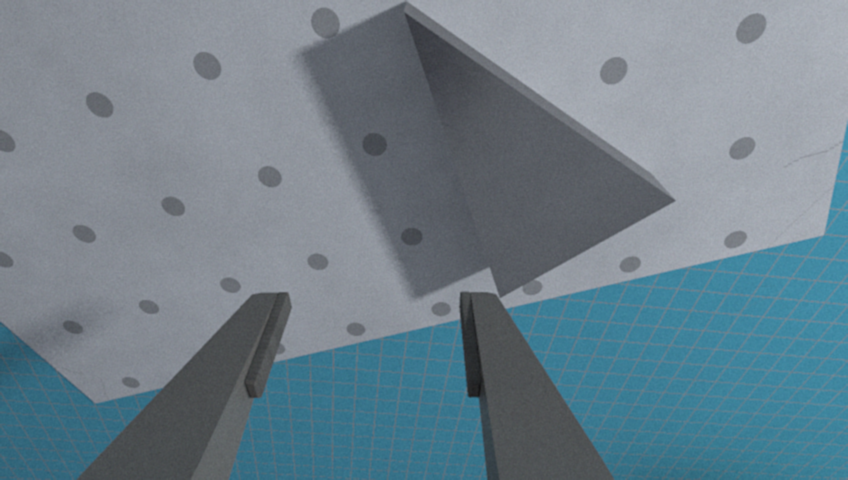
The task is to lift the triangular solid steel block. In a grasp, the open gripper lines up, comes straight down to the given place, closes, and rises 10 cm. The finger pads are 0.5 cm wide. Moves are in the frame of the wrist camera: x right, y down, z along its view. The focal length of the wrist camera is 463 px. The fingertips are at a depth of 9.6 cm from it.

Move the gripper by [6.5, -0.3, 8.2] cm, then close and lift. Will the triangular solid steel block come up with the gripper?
No.
